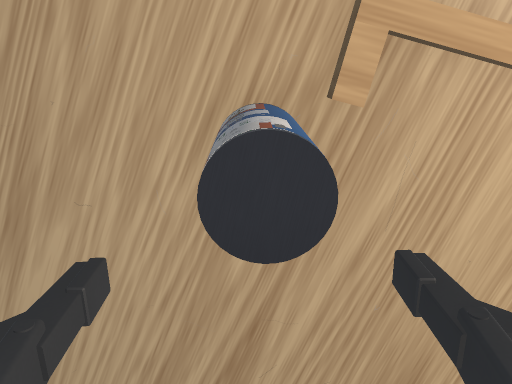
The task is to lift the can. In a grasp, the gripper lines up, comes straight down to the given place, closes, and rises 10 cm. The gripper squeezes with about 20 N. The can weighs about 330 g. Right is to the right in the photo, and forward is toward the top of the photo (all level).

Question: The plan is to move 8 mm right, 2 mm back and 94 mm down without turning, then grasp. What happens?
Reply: It's held firmly, and lifts cleanly.
